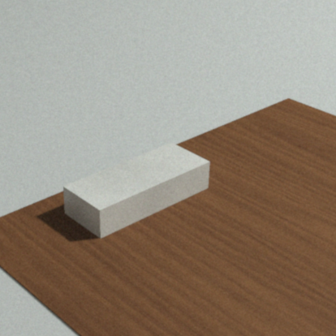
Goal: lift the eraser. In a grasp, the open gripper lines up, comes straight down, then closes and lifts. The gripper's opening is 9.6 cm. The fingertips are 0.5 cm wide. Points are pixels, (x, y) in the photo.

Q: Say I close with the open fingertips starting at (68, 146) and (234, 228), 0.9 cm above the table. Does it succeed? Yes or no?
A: Yes
